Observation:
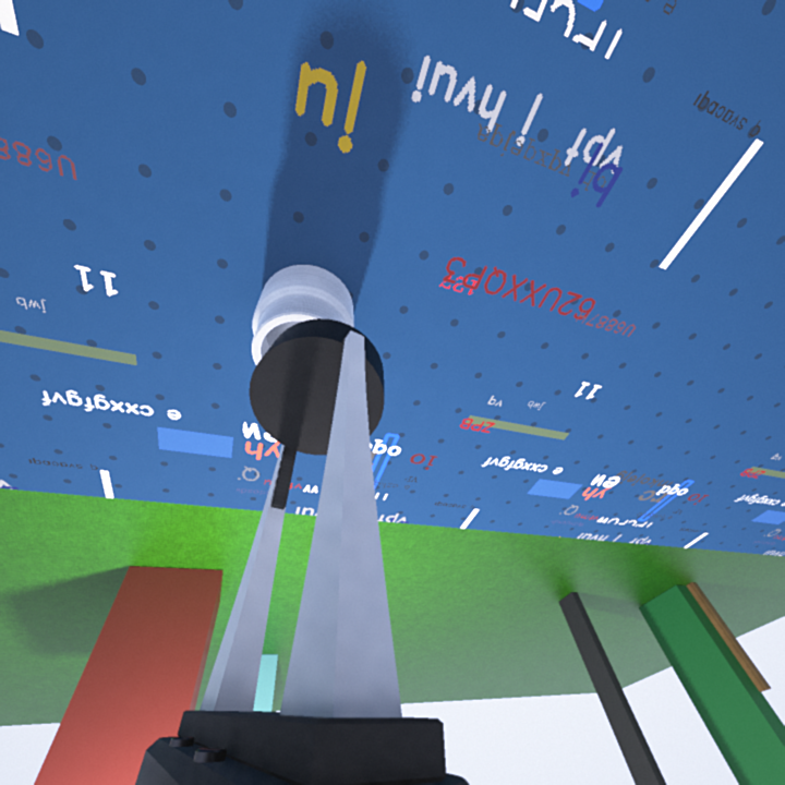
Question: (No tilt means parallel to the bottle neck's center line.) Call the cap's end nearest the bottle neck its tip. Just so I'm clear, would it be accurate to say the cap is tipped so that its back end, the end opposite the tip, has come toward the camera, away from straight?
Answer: Yes

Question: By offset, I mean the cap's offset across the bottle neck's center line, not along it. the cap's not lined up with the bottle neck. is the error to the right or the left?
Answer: to the right

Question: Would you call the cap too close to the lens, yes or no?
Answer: Yes

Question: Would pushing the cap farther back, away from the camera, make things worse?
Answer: No

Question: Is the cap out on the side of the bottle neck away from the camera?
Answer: No

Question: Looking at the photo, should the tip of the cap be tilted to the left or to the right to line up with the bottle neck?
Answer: To the left.

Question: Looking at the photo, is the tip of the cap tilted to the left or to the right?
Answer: To the right.

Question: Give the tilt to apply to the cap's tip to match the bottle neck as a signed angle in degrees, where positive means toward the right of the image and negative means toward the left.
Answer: -7°
